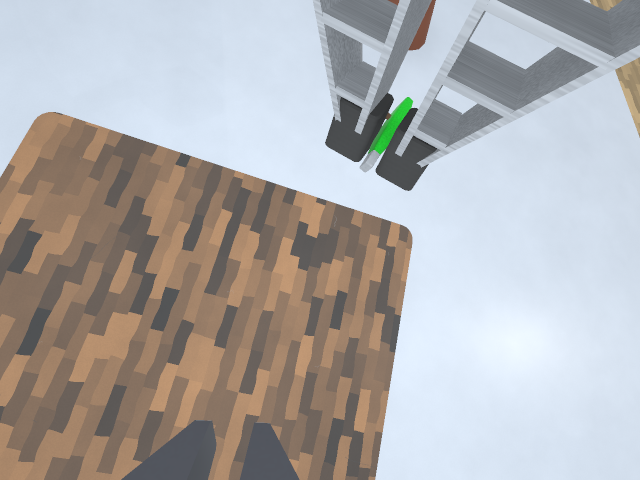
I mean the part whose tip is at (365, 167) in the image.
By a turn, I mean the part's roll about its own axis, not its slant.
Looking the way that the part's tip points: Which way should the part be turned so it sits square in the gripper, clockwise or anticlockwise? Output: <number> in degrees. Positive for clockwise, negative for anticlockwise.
18
